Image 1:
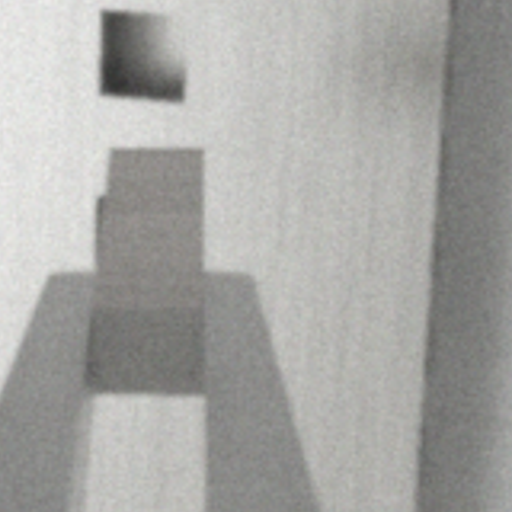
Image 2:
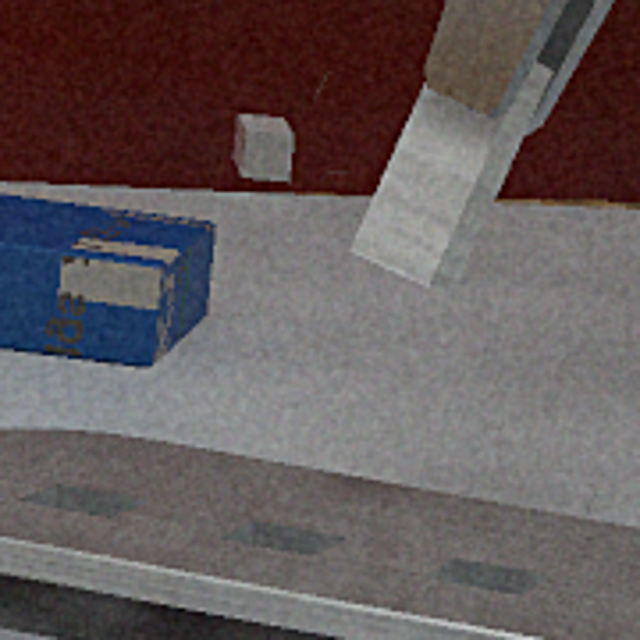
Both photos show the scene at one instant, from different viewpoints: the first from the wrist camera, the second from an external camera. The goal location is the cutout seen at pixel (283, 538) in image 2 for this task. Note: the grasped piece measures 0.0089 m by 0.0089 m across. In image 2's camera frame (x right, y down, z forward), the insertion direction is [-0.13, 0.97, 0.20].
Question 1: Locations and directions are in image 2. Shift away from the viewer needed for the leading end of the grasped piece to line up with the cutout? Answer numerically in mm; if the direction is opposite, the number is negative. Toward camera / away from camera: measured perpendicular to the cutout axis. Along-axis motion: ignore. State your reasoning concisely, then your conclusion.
Image 2: tip at (401, 273), cutout at (283, 538)
Image 1: tip at (157, 187), cutout at (142, 56)
Let g be the gap along the axis, d the offset away from image 2's camera, and s the offset to the right in image 2
s ≈ 8.8 mm
In image 2 it looks 27.7 mm out along the axis: 0.97 g + 0.23 d = 27.7
In image 1 it looks 6.8 mm out along the axis: 0.32 g - 0.87 d + 0.38 s = 6.8
Solving: g = 27.1 mm, d = 6.0 mm
Answer: -6.0
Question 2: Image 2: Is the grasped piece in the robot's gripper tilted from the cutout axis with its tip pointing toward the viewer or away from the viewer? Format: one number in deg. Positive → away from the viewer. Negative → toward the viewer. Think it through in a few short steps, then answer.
If it were straight, the grasped piece would be seen about 81° from end-on
It's seen about 88° from end-on
Its back end leans 88 - 81 = 7° away from the viewer, so its tip points toward the viewer
Answer: -7
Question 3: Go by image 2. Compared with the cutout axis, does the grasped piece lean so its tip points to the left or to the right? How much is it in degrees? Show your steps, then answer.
Tip at (401, 273)
10 mm back along its center line: (442, 182)
If it were straight, that would be at (411, 175)
The difference has a component of 31.0 px to the right
At about 10.04 px/mm, that's 31.0 / 10.04 = 3.1 mm
Its back end leans asin(3.1 / 10) = 18° that way, so its tip points to the left
Answer: Left, 18°
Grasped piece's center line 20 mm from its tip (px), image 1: (150, 315)
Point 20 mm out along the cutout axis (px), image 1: (92, 97)
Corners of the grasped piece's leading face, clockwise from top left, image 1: (109, 146), (205, 147), (204, 227), (111, 227)
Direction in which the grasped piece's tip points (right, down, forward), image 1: [-0.01, -0.46, 0.89]
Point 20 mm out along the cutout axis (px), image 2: (303, 342)
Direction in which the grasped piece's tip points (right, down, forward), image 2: [-0.42, 0.91, 0.04]
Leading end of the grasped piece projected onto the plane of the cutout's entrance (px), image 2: (372, 534)
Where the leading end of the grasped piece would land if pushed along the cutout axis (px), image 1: (215, 118)
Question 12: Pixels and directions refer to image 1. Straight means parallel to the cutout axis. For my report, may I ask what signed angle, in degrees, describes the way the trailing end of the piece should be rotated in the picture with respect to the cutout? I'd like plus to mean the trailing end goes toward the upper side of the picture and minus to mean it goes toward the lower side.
+15°
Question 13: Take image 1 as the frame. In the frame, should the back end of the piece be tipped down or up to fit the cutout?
up
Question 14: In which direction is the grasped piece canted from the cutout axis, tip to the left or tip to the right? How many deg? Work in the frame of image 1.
Left, 12°
